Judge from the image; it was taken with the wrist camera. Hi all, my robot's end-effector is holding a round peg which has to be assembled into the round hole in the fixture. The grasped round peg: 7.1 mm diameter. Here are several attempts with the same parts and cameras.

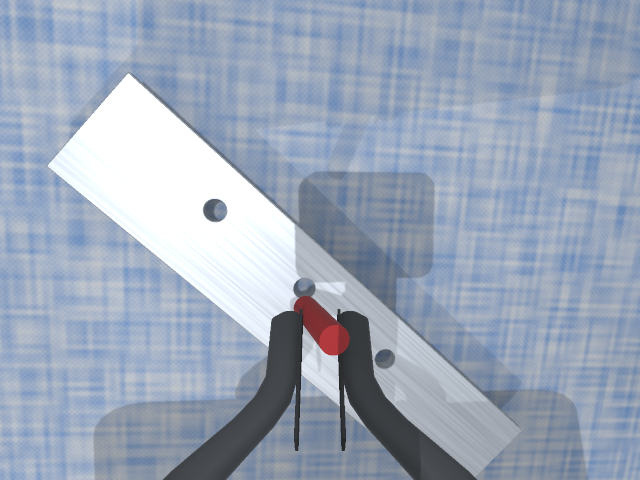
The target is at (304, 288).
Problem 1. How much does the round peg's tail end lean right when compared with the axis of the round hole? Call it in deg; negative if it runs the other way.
9.0
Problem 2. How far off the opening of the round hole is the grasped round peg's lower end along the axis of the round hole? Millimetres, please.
21.5 mm

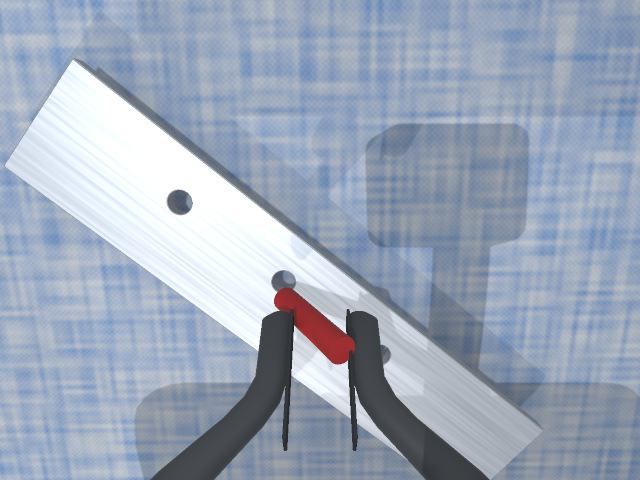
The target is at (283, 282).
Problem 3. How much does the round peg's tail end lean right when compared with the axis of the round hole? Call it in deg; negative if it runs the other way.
30.6
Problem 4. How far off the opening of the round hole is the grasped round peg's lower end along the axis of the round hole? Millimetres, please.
11.1 mm

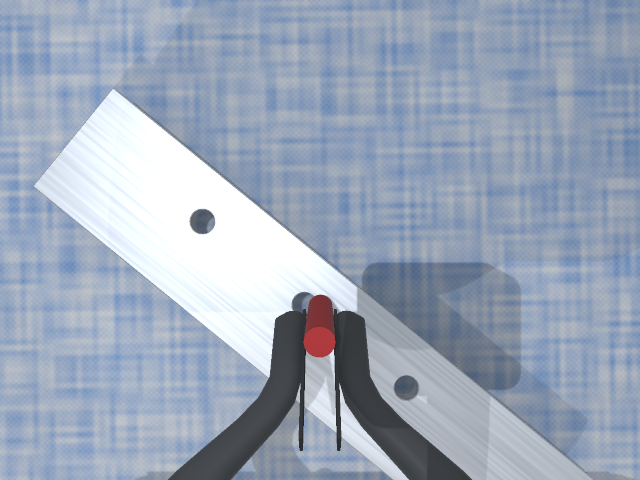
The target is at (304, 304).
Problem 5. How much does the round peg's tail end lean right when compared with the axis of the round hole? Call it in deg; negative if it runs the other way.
-0.5
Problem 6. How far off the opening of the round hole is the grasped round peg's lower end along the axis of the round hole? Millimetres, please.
Hard to tell from nearly end-on: about 0 to 6 mm. A look from the side would help.

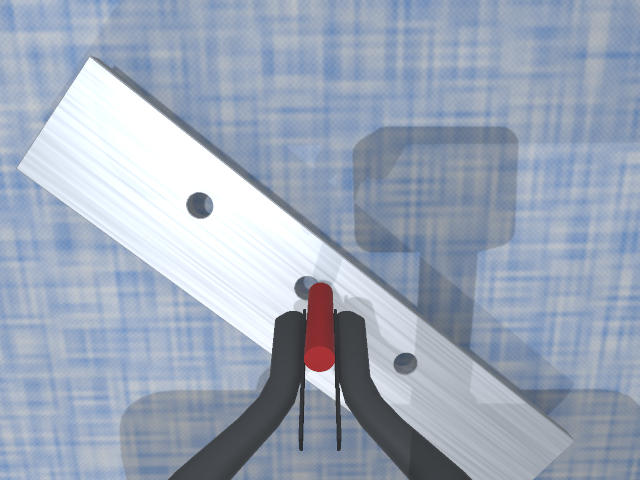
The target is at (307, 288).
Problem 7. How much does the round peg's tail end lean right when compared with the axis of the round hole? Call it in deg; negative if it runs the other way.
-0.8
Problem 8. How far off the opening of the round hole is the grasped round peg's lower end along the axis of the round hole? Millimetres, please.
3.9 mm

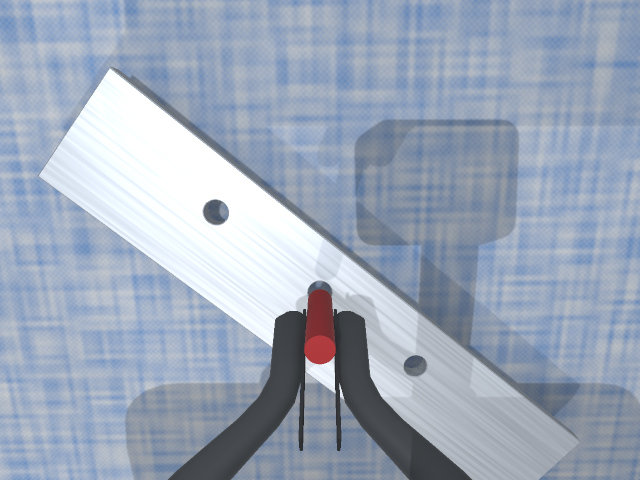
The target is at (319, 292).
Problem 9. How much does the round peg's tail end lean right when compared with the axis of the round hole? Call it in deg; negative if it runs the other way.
0.0
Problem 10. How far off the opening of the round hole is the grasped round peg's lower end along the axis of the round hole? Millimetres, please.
6.7 mm

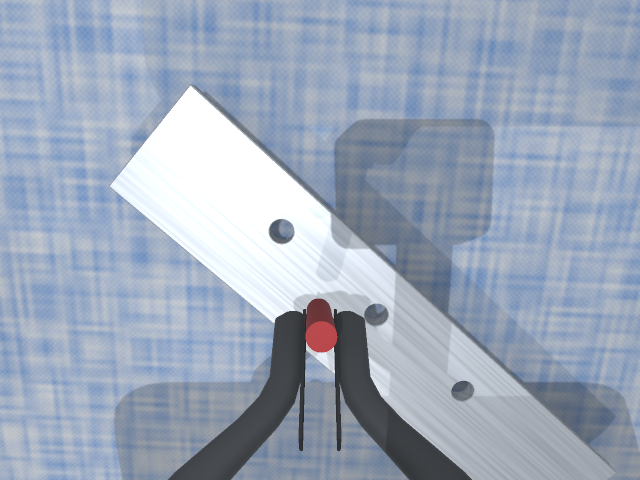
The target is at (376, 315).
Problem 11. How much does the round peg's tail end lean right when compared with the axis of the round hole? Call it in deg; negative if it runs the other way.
3.2
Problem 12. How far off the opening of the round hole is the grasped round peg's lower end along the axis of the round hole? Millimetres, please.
7.9 mm

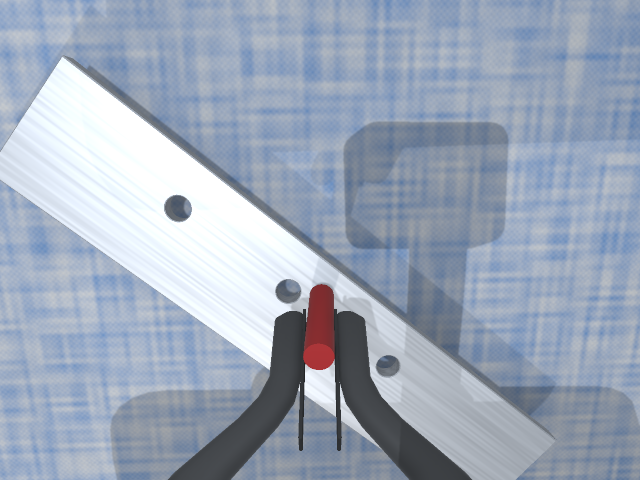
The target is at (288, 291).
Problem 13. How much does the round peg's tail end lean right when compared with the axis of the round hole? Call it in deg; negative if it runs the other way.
-3.0
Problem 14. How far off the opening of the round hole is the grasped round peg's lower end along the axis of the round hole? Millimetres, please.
2.6 mm

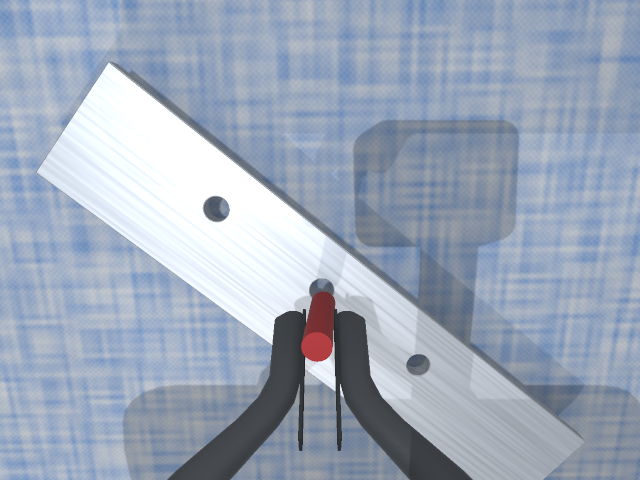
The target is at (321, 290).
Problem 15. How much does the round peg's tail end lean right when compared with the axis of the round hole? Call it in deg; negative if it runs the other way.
-3.1
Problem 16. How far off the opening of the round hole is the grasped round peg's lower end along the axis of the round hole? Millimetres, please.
5.3 mm
